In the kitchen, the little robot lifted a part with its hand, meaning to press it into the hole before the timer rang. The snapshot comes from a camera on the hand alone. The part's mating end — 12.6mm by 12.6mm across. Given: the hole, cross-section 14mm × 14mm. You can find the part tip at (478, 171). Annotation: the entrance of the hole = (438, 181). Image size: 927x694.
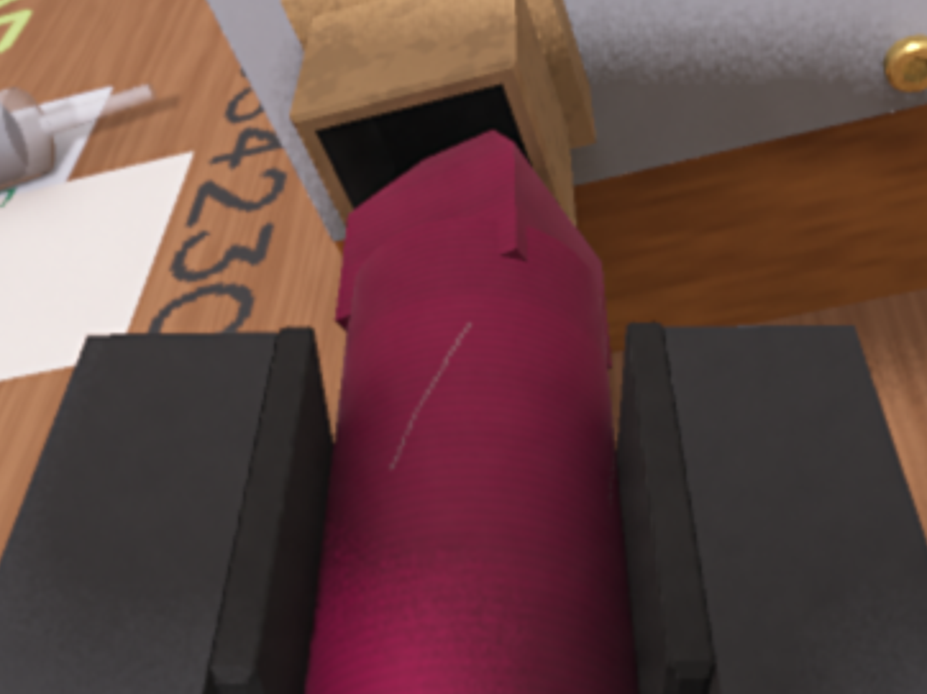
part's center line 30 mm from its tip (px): (474, 546)
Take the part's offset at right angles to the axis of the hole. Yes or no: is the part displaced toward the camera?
Yes
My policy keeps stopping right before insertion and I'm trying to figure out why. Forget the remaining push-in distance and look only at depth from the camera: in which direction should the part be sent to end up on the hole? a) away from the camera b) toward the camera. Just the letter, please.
a
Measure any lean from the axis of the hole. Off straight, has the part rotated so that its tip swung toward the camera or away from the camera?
Toward the camera
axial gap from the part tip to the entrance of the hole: 0.04 cm
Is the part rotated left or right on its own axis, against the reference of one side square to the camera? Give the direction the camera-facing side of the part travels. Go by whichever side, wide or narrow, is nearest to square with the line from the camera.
left
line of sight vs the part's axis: 42°
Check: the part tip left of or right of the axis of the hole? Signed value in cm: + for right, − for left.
+0.28
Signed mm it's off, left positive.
-2.8 mm
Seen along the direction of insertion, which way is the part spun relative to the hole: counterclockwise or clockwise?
It's spun counterclockwise.
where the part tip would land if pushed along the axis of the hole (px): (478, 168)
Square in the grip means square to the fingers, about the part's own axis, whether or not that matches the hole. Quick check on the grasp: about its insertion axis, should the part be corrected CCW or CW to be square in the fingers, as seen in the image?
CW
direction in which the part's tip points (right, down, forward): [-0.01, -0.68, 0.73]
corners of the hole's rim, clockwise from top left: (314, 130), (502, 83), (554, 229), (382, 268)
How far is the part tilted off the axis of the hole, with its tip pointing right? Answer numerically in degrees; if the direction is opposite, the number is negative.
-1
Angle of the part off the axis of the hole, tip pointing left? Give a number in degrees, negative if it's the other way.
+1
